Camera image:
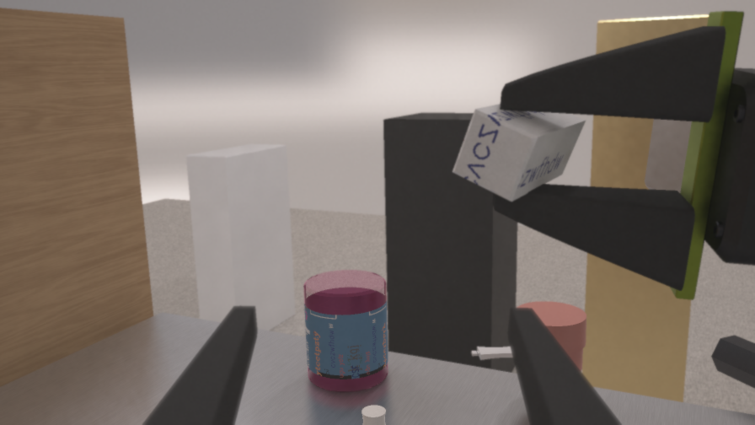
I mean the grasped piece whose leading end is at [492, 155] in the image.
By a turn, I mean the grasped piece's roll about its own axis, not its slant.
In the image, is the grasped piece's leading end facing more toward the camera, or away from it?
Toward

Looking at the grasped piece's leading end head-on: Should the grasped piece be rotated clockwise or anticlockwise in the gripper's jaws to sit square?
Anticlockwise
